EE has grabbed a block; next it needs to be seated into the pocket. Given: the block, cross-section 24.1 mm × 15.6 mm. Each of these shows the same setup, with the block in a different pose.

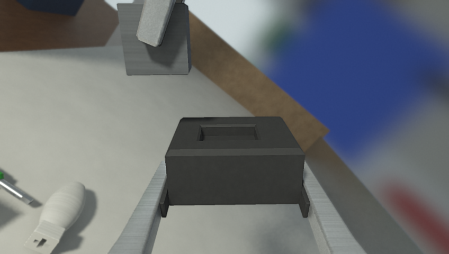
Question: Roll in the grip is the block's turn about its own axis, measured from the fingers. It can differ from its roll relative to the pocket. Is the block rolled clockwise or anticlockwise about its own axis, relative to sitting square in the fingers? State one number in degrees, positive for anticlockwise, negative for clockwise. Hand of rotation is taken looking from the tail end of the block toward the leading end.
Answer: 0
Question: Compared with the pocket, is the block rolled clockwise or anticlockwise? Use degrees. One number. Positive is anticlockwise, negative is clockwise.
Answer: 2
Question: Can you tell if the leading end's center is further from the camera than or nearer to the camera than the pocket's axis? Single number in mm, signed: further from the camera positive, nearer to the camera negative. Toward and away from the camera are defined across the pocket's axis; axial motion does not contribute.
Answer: 5.1
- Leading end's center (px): [161, 71]
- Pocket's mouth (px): [228, 131]
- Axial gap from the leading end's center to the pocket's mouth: 26.5 mm

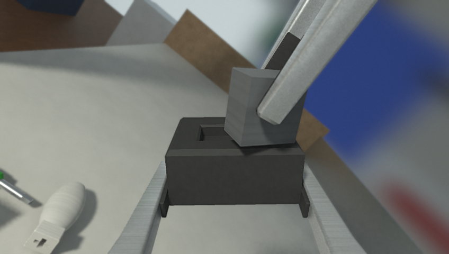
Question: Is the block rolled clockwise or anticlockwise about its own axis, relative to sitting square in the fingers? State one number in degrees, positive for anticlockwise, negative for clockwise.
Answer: 22
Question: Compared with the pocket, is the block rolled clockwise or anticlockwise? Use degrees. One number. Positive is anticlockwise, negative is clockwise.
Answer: 22
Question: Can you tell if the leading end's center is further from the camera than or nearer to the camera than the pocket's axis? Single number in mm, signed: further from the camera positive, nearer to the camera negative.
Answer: -11.1
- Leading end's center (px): [258, 136]
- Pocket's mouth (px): [228, 131]
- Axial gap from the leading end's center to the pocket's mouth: 2.7 mm

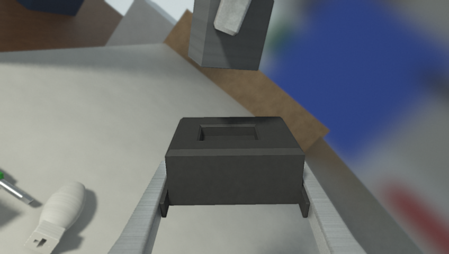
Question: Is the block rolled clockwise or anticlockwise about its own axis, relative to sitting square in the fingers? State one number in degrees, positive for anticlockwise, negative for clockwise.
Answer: 26
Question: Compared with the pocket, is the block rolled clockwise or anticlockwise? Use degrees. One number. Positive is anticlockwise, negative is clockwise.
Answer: 24
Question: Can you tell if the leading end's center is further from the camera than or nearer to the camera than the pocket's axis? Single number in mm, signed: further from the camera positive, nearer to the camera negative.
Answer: -2.5
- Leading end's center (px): [222, 63]
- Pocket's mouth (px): [228, 131]
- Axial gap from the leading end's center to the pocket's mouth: 30.3 mm

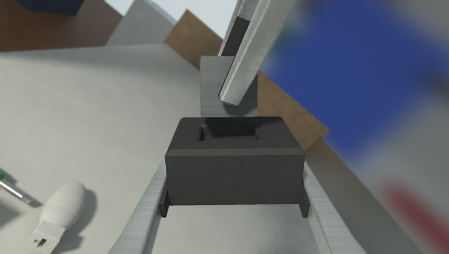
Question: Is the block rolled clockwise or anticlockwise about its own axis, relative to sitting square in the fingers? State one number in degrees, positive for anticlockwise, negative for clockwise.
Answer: -1
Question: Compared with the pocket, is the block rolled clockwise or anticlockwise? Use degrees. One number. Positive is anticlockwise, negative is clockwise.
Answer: 6
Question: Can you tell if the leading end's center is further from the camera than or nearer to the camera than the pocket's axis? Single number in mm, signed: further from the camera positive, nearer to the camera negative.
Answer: 5.0
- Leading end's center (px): [227, 116]
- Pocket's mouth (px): [228, 131]
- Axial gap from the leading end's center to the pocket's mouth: 5.5 mm

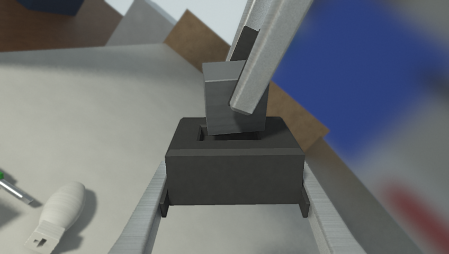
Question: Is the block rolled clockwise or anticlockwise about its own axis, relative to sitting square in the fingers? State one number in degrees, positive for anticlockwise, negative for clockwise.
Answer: -4
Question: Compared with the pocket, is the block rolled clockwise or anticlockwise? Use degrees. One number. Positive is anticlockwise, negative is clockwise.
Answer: 6
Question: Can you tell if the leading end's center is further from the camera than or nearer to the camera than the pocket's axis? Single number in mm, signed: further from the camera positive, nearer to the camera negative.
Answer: 1.0
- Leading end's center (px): [233, 122]
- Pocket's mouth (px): [228, 131]
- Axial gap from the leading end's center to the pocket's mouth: 4.1 mm

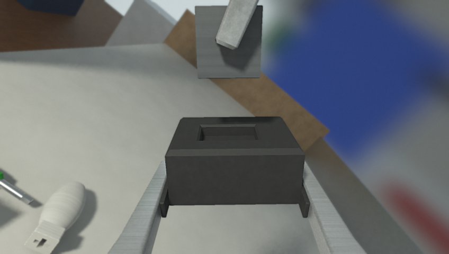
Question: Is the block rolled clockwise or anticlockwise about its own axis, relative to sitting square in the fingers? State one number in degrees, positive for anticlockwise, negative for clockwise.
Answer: 0
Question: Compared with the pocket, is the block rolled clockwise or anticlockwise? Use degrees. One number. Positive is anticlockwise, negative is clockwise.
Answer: 0
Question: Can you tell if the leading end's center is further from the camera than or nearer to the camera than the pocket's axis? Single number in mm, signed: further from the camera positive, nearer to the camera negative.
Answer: 0.0
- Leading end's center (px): [228, 74]
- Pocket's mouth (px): [228, 131]
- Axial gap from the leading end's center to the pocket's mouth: 25.4 mm

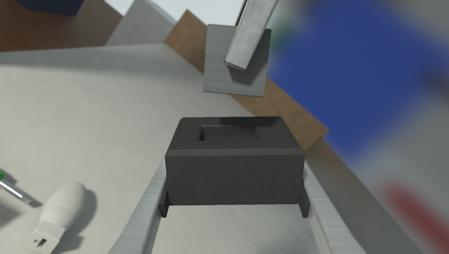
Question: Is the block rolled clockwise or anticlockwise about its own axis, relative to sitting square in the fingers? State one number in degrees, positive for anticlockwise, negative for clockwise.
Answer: -4
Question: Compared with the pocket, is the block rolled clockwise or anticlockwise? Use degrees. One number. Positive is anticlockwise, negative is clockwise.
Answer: -4
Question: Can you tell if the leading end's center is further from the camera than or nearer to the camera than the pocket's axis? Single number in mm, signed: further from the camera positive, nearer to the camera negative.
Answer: 0.6
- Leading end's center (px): [233, 92]
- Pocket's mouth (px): [228, 131]
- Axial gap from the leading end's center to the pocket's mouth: 17.7 mm

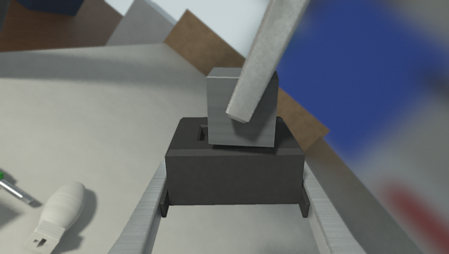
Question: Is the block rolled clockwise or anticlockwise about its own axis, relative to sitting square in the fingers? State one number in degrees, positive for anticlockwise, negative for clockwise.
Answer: 0
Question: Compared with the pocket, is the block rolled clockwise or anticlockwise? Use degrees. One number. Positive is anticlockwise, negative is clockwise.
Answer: -7
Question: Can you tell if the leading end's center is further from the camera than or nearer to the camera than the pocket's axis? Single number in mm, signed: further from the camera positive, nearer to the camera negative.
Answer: -13.2
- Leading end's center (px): [241, 137]
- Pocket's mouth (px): [228, 131]
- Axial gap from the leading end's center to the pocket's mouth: 3.3 mm
